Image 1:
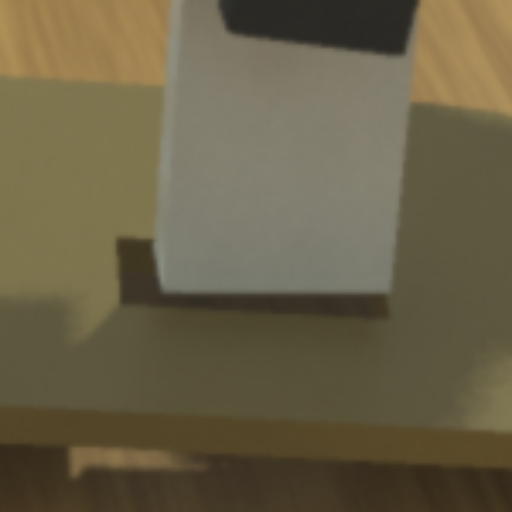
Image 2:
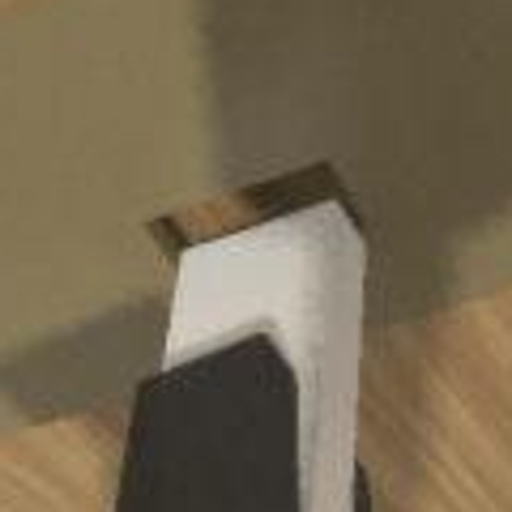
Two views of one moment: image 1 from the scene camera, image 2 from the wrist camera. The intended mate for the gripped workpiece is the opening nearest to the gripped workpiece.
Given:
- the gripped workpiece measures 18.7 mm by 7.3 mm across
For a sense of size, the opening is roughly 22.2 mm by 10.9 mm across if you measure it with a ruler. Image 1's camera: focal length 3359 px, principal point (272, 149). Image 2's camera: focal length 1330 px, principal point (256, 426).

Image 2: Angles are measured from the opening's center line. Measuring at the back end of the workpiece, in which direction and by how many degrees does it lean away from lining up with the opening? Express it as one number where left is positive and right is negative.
+3°

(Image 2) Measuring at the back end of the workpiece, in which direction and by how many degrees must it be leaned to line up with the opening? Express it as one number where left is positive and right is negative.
-3°

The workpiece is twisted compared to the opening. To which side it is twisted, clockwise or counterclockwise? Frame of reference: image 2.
Counterclockwise

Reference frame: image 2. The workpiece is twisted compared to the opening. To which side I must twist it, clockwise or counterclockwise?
Clockwise

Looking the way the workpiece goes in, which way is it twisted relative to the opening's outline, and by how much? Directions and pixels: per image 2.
Counterclockwise, 3°

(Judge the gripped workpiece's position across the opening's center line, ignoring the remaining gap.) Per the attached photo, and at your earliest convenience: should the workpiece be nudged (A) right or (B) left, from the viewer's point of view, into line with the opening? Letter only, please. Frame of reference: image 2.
B

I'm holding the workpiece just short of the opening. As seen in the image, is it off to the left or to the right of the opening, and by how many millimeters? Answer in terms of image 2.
To the right, 2.1 mm

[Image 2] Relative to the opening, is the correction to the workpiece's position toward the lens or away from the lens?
Toward the lens
